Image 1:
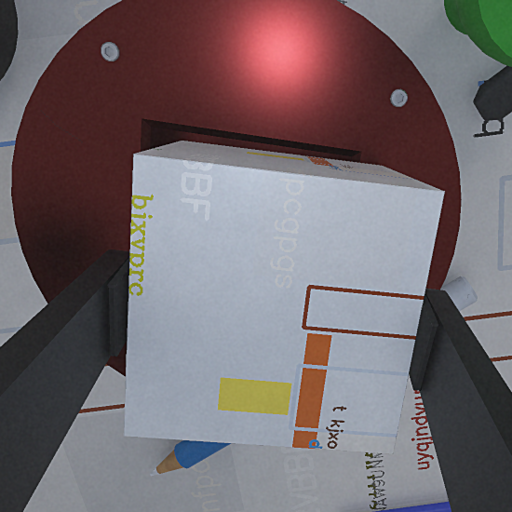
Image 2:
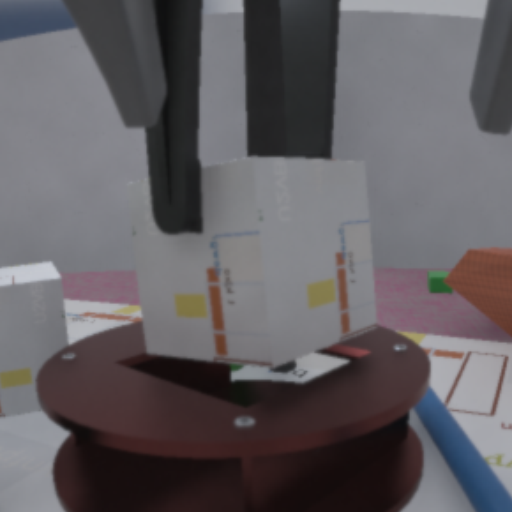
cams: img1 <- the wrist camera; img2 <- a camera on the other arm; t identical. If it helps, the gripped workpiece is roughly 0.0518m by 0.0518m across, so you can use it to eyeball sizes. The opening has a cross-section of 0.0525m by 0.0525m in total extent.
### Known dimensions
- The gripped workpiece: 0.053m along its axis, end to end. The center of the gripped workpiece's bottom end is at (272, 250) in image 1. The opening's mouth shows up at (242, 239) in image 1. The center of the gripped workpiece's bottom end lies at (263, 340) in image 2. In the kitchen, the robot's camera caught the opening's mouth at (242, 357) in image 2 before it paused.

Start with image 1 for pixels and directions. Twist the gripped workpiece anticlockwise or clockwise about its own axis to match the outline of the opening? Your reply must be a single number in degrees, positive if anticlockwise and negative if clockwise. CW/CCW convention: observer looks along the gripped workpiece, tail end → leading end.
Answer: -1
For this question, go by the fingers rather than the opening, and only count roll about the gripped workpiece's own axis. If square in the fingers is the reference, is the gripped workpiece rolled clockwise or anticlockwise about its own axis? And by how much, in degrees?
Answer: 0°
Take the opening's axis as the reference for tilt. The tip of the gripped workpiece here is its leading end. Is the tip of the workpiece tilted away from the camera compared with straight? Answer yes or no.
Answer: yes
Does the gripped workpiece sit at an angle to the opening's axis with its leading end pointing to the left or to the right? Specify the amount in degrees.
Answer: Left, 1°
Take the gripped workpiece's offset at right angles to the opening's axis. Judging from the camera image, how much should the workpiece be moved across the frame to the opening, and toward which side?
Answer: 9 mm toward the left
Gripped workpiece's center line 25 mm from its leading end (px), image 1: (274, 275)
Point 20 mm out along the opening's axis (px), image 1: (236, 265)
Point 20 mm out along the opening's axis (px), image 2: (240, 292)
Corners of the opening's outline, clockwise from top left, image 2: (122, 362), (240, 325), (362, 352), (245, 403)
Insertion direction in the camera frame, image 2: [0.01, 0.95, 0.30]
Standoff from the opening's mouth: 3 mm
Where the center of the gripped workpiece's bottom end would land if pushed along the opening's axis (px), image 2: (263, 350)
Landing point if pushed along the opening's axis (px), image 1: (273, 245)
